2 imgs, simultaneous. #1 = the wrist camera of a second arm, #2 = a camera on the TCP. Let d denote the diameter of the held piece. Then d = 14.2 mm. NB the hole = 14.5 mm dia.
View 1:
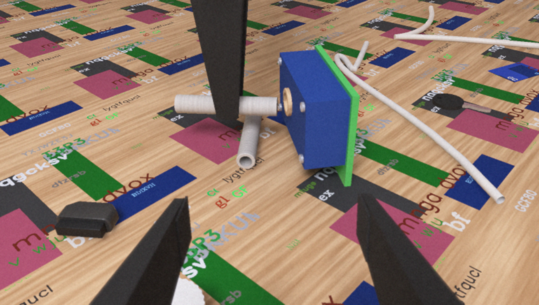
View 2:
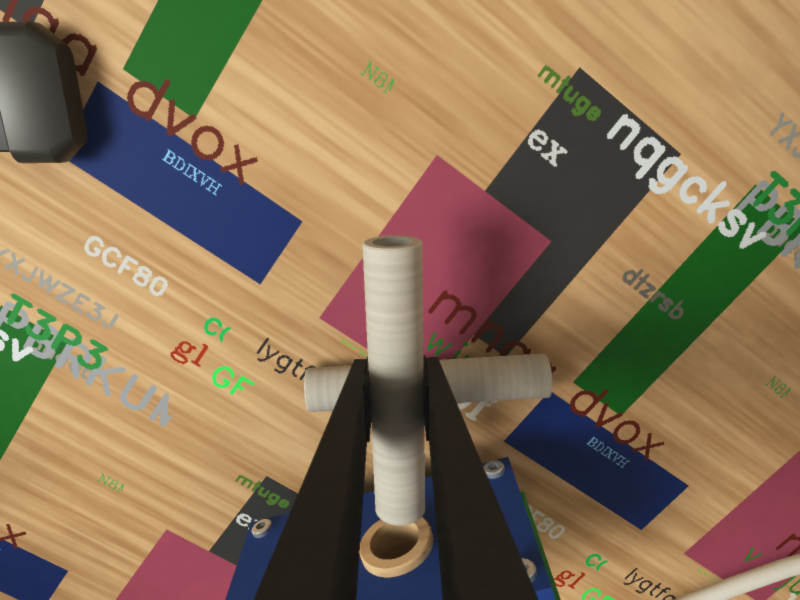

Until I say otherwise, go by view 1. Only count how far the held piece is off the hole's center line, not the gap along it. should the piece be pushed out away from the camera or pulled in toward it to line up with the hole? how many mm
pulled in toward the camera, 5.4 mm
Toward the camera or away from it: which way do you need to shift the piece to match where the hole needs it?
Toward
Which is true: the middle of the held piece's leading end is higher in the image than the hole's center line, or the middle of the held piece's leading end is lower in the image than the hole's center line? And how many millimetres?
2.7 mm lower
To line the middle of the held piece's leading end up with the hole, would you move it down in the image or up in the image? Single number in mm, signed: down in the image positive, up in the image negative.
-2.7
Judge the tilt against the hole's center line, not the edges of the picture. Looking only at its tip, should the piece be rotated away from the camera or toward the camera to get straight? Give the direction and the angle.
Away from the camera, 13°
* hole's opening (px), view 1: (285, 102)
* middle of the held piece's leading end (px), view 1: (277, 106)
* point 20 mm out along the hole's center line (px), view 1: (259, 104)
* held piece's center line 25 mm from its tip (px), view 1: (244, 105)
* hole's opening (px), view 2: (394, 538)
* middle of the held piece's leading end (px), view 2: (400, 507)
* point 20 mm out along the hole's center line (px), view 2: (372, 481)
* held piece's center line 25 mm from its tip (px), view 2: (398, 431)
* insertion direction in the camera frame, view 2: [0.29, 0.90, 0.32]
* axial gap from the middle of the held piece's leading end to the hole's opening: 5.8 mm
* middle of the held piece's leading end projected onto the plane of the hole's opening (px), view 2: (406, 523)
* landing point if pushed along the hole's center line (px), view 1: (284, 105)
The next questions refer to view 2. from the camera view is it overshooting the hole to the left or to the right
to the right
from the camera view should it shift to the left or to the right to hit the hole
to the left
